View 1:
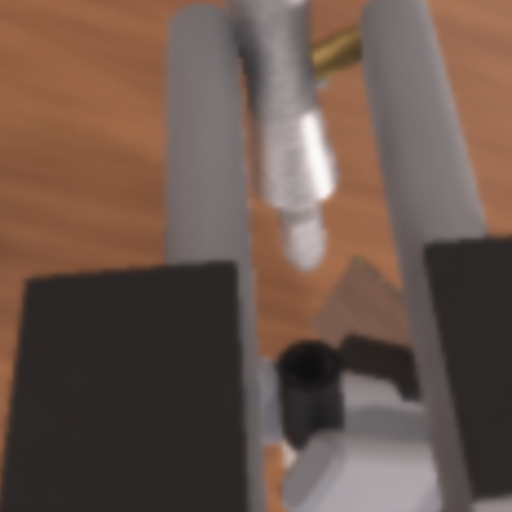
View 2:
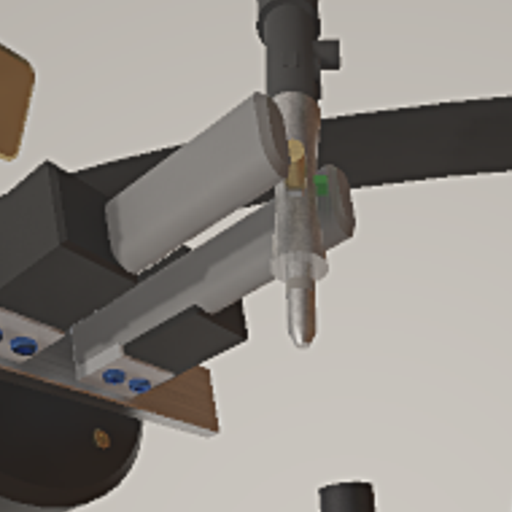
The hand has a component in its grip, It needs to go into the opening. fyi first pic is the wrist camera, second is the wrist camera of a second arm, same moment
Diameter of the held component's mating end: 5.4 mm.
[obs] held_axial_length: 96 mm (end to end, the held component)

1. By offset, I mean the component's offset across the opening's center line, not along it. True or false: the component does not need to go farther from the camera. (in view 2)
True
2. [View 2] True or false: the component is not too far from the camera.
False
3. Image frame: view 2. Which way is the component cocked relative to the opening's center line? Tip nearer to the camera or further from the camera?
nearer
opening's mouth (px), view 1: (309, 365)
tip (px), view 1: (306, 264)
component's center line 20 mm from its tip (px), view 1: (289, 143)
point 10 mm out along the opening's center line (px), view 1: (306, 319)
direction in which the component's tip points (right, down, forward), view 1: [0.10, 0.78, 0.62]
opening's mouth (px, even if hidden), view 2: (345, 488)
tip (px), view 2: (303, 345)
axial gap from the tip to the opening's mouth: 27 mm
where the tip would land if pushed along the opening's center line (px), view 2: (316, 494)
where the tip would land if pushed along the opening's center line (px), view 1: (314, 398)
